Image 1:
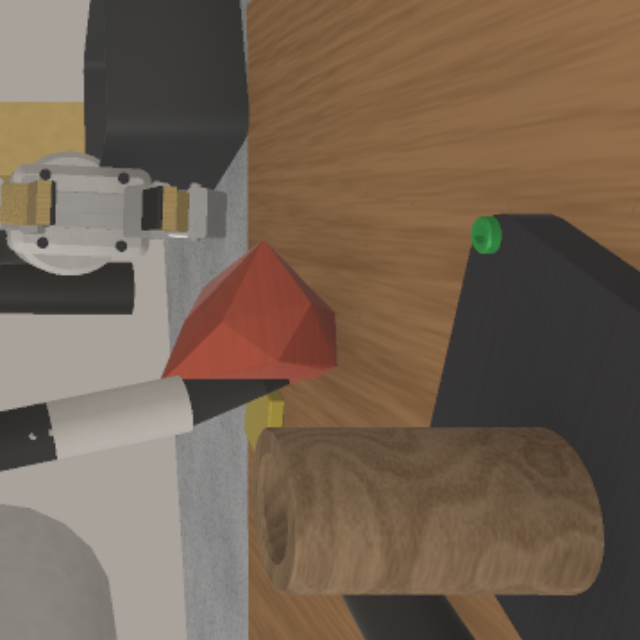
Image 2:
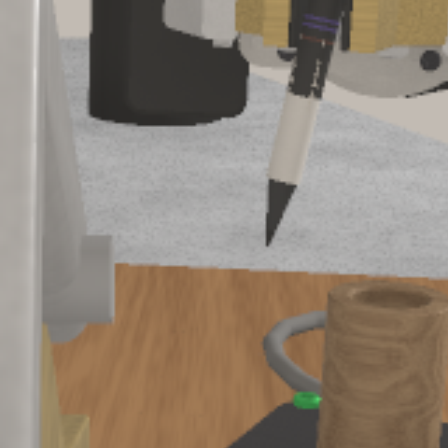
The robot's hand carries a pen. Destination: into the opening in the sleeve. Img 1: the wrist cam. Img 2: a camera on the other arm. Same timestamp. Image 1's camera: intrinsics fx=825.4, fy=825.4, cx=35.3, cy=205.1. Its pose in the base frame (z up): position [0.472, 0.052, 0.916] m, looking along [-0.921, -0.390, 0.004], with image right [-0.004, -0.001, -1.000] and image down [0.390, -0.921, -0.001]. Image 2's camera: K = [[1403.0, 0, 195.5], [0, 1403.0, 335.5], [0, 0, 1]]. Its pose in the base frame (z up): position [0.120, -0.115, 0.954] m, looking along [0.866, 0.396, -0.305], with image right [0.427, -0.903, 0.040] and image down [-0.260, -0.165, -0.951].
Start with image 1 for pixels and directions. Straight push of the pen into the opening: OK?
Not yet. Swing the pen's rear end 11° up in the image, pivoting on its leading end. Shift the pen 17.0 mm down in the image and 26.6 mm farther from the camera. Then push it straight in.
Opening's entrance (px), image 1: [271, 507]
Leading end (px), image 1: [288, 381]
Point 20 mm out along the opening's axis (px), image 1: [142, 507]
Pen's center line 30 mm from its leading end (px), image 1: [62, 428]
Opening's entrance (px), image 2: [390, 296]
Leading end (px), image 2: [267, 246]
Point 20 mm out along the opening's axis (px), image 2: [399, 194]
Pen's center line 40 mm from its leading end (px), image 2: [313, 53]
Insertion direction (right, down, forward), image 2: [-0.04, 0.95, 0.31]
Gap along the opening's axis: 3.6 mm
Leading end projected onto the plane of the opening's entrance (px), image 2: [266, 263]
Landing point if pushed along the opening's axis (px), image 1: [316, 381]
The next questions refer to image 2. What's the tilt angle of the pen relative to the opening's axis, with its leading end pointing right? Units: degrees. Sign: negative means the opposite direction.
-10
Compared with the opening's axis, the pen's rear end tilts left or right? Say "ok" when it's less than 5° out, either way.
Right
